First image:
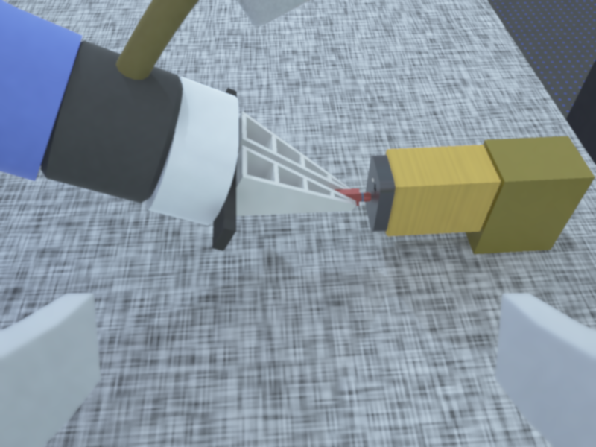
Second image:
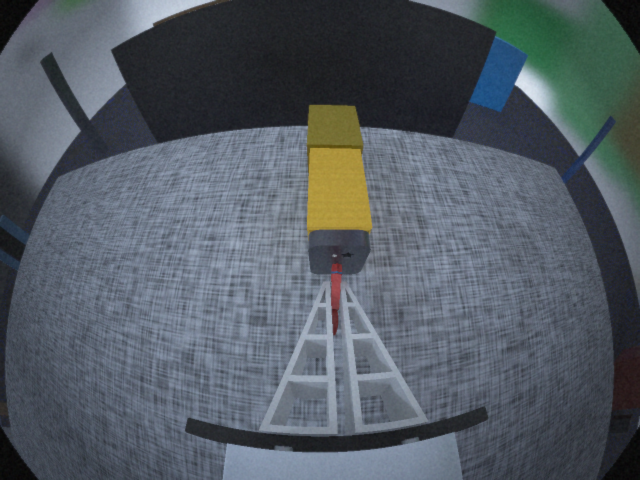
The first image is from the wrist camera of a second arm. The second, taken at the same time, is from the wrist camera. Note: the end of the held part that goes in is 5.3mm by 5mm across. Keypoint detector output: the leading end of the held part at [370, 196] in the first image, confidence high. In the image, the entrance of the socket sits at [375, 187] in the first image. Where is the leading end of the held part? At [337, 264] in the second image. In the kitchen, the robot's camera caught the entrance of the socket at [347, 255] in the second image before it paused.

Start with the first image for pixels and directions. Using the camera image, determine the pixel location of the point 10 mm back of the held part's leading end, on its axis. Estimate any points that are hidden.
[352, 197]
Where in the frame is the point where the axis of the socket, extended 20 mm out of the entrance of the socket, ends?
[338, 189]
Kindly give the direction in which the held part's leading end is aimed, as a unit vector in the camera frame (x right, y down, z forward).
[1.00, -0.04, -0.06]
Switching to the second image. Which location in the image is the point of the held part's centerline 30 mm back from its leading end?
[333, 323]
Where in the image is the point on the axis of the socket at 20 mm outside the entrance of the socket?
[349, 296]
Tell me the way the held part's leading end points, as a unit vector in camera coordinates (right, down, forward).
[0.08, -0.92, 0.39]
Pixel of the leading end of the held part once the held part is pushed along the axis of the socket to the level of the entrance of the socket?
[337, 263]
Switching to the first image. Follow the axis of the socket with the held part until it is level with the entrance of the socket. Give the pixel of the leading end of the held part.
[371, 196]
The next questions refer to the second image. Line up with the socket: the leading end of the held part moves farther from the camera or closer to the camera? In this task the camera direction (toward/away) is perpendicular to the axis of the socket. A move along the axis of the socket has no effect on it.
closer
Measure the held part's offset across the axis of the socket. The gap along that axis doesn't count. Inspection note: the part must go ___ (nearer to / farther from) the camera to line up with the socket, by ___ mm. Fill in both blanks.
Nearer to, 10.6 mm
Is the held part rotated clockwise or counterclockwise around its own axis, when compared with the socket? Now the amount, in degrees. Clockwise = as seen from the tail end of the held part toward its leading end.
Hard to tell from this view: somewhere between 24° clockwise and 6° counterclockwise. A closer look or another angle would help.
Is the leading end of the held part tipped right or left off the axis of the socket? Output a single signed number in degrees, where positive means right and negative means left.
5
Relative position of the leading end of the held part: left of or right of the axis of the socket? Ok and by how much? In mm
left, 5.4 mm
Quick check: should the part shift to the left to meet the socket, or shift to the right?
It should shift to the right.
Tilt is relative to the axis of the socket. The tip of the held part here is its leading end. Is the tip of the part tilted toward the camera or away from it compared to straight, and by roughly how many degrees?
Toward the camera, 4°
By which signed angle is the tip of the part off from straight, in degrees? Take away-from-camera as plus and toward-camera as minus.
-4°
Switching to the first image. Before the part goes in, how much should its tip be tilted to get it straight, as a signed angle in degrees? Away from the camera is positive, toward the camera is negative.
+6°
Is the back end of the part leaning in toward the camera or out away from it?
away
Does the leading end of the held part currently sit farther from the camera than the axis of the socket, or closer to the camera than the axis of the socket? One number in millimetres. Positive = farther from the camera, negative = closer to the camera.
10.9
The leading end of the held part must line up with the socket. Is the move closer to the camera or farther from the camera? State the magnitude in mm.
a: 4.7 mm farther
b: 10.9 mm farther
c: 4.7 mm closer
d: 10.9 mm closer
d
